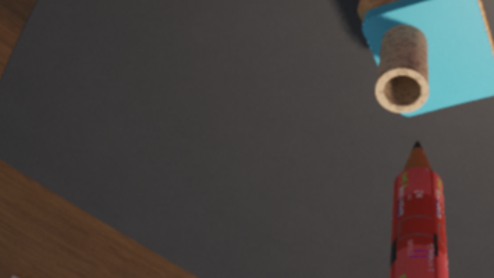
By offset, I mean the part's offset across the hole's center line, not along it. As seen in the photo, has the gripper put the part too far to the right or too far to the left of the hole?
It has put it too far to the right.

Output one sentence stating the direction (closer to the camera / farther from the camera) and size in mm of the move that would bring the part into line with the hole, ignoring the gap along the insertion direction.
Move it 15.5 mm farther from the camera.

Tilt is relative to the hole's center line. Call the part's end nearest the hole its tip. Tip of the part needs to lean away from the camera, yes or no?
No
